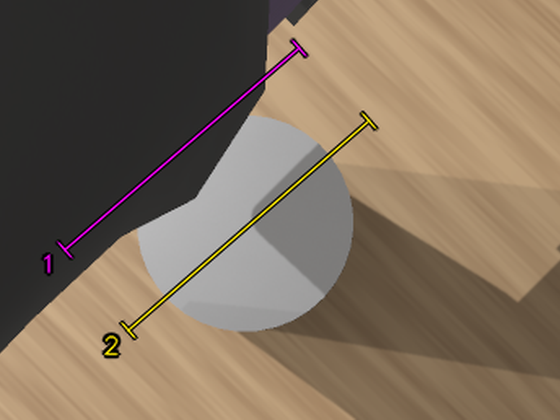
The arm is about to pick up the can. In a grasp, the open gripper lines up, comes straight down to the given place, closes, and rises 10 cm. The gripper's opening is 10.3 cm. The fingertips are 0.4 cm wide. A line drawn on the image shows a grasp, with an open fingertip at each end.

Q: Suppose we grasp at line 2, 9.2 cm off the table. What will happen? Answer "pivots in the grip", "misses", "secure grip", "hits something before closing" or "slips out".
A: secure grip
